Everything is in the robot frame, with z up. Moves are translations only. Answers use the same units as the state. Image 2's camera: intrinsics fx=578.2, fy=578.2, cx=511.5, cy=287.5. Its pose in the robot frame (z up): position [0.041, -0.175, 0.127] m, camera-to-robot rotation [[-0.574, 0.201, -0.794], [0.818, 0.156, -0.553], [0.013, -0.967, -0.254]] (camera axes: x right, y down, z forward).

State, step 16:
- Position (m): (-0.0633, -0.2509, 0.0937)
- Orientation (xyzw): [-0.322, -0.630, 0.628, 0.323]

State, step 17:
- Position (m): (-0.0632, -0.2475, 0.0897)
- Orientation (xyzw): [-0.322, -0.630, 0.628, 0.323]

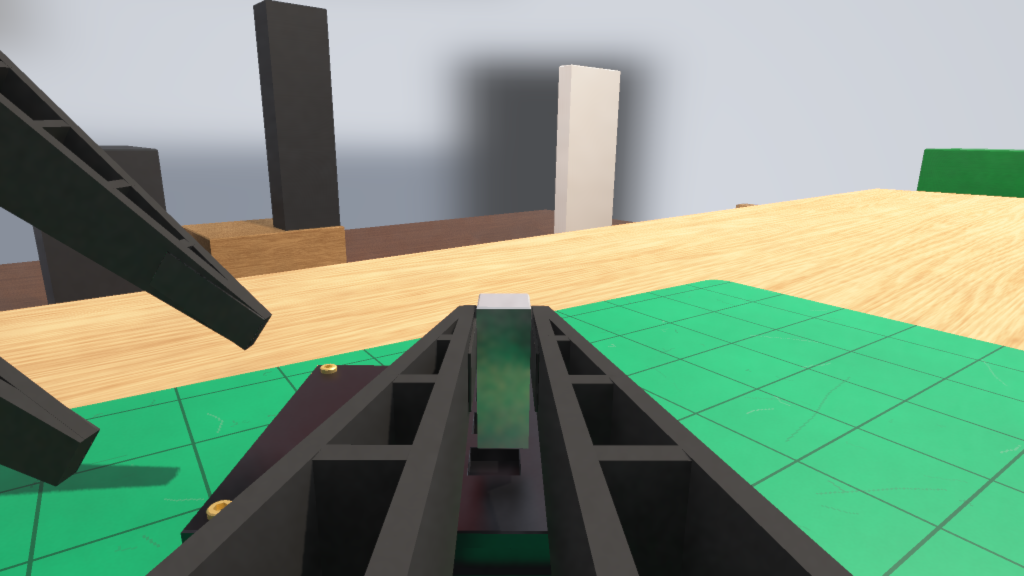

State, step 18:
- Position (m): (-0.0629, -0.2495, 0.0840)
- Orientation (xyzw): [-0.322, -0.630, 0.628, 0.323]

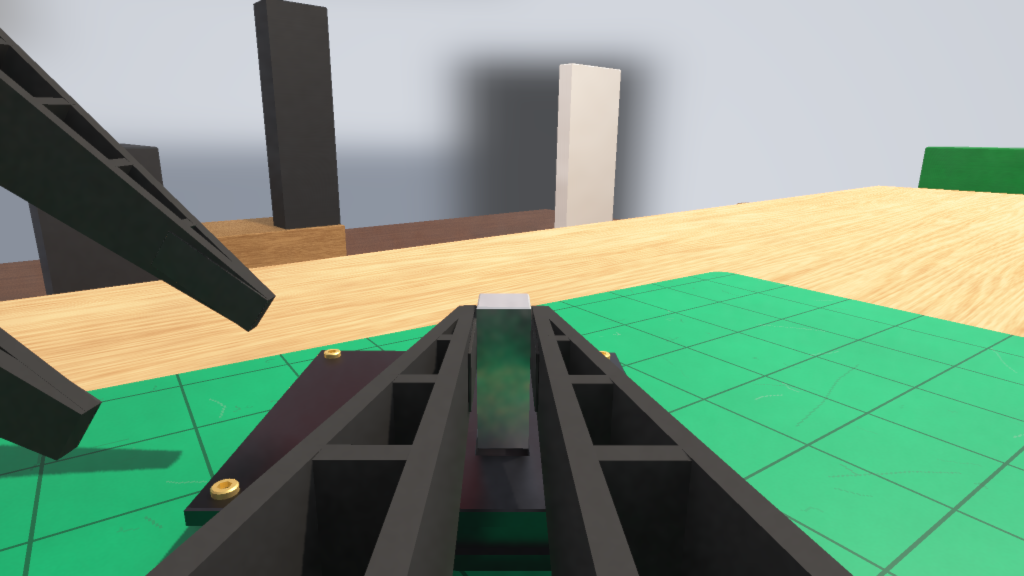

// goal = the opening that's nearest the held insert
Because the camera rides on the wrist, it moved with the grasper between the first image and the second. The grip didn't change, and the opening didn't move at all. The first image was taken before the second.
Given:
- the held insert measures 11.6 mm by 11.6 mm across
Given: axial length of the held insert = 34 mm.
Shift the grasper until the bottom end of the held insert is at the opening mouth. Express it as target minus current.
(0.0002, 0.0000, -0.0012)

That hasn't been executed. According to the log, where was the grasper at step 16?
(-0.0633, -0.2509, 0.0937)
